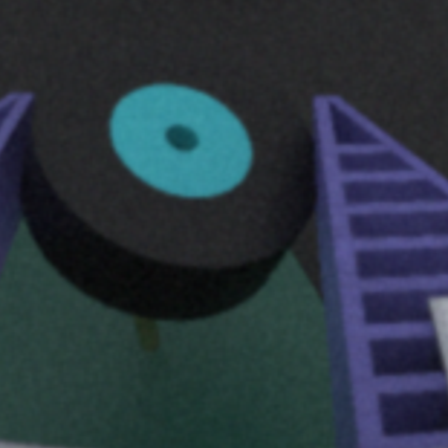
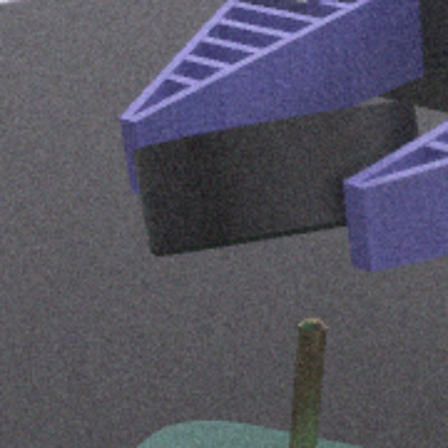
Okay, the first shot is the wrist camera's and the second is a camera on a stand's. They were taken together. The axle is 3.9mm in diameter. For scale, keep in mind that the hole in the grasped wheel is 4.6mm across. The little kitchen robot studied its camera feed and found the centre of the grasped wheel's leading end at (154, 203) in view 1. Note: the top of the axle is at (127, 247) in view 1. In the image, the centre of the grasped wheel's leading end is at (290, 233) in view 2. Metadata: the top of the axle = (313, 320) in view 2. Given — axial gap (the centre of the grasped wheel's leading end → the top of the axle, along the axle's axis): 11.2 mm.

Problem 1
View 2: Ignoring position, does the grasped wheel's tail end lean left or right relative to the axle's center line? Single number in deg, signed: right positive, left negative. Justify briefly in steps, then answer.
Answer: Bottom at (290, 233)
10 mm back along its center line: (278, 161)
If it were straight, that would be at (295, 162)
The difference has a component of 17.8 px left
At about 7.31 px/mm, that's 17.8 / 7.31 = 2.4 mm
Its tail end leans asin(2.4 / 10) = 14° that way, so its bottom points right
So: -14
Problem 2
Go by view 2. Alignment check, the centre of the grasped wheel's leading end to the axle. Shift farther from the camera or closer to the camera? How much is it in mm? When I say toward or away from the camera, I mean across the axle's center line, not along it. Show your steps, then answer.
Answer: View 2: bottom at (290, 233), axle at (313, 320)
View 1: bottom at (154, 203), axle at (127, 247)
Let g be the gap along the axis, d the offset away from view 2's camera, and s the offset to the right in view 2
s ≈ -4.1 mm
In view 2 it looks 11.7 mm out along the axis: 0.95 g + 0.3 d = 11.7
In view 1 it looks 5.4 mm out along the axis: 0.59 g - 0.73 d - 0.35 s = 5.4
Solving: g = 11.2 mm, d = 3.6 mm
So: 3.6 mm closer
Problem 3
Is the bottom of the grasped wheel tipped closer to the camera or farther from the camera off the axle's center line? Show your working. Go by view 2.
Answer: If it were straight, the grasped wheel would be seen about 75° from end-on
It's seen about 89° from end-on
Its tail end leans 89 - 75 = 14° farther from the camera, so its bottom points closer to the camera
So: Closer
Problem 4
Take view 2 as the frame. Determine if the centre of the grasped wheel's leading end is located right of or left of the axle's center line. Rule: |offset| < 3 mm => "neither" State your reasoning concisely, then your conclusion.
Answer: Bottom at (290, 233), axle at (313, 320)
Gap along the axis ≈ 11.2 mm
Pushed straight on, it lands at (284, 310)
Its miss has a component of 30.0 px left
Scale that way ≈ 7.22 px/mm
Offset = 30.0 / 7.22 = 4.2 mm
So: Left
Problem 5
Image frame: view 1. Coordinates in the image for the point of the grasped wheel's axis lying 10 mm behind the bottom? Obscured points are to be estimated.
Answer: (172, 160)
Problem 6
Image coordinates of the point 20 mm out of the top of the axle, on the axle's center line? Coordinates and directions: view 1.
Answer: (108, 163)
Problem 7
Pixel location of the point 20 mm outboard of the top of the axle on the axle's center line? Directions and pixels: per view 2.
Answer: (325, 179)
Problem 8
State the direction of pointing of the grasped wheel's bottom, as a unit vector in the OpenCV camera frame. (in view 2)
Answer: [0.17, 0.98, 0.05]
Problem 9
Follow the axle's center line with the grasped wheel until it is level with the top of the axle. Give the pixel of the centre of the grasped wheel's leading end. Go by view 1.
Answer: (162, 247)
